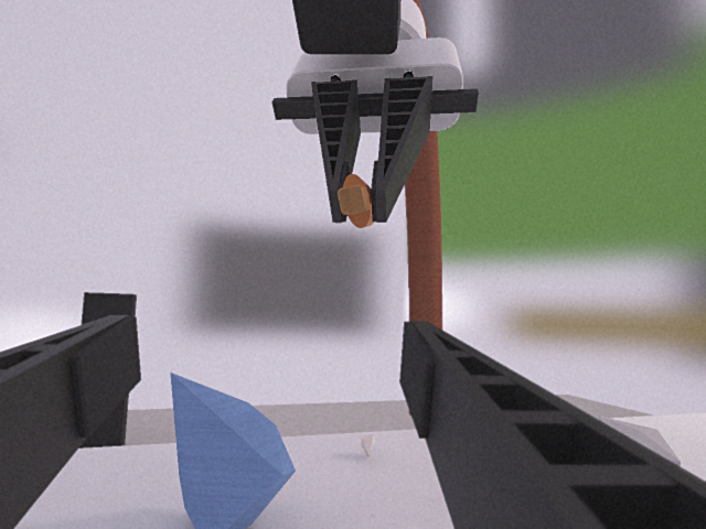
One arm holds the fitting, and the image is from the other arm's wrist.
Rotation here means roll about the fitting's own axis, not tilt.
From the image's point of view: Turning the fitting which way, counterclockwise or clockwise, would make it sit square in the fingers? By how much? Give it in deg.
Clockwise, 11 degrees
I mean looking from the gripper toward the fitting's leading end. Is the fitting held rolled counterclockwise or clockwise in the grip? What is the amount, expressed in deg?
Clockwise, 11 degrees
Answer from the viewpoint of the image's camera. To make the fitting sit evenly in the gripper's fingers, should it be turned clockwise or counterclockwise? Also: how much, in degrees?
Clockwise, 11 degrees
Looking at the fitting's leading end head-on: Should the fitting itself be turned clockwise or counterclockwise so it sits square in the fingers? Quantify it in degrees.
Clockwise, 11 degrees
